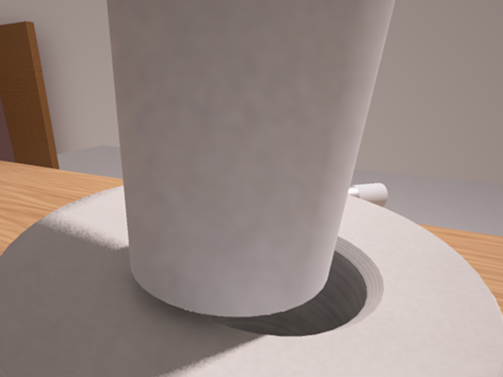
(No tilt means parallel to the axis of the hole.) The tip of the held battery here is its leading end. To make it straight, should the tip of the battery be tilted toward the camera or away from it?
The tip should be tilted 3° away from the camera.

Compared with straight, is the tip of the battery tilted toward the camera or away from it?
The tip is tilted 3° toward the camera.

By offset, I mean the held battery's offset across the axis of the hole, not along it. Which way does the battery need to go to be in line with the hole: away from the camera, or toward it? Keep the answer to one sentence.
It needs to go away from the camera.

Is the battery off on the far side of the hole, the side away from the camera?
No

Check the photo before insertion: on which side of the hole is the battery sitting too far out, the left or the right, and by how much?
The left, 5.6 mm

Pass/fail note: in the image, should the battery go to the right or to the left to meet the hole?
To the right
